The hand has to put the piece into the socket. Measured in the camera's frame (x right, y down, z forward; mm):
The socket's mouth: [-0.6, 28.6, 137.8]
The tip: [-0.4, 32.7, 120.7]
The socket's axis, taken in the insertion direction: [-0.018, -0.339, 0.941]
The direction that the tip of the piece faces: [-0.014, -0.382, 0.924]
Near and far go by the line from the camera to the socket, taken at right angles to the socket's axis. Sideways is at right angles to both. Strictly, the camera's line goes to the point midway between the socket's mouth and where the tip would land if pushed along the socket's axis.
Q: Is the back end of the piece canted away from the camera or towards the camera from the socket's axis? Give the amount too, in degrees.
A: 2.6 degrees away
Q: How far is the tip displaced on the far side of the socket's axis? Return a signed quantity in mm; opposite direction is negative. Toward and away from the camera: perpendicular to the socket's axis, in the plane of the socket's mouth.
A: -2
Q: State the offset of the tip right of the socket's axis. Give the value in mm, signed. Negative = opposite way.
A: 0
